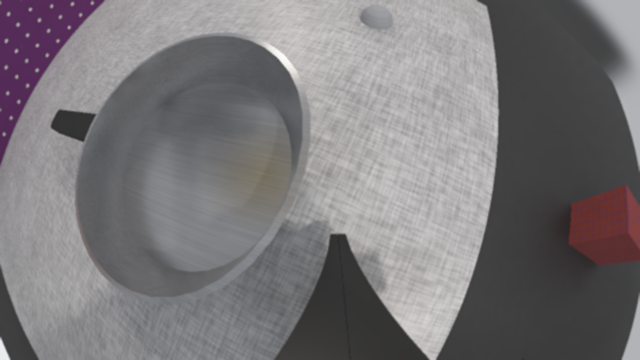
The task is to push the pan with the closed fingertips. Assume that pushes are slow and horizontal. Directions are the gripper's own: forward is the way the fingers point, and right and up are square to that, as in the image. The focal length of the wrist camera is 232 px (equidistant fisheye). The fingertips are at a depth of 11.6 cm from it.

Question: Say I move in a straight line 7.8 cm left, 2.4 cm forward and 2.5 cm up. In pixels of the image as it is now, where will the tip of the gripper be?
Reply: [202, 174]

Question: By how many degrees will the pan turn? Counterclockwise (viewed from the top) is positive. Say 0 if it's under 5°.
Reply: 0
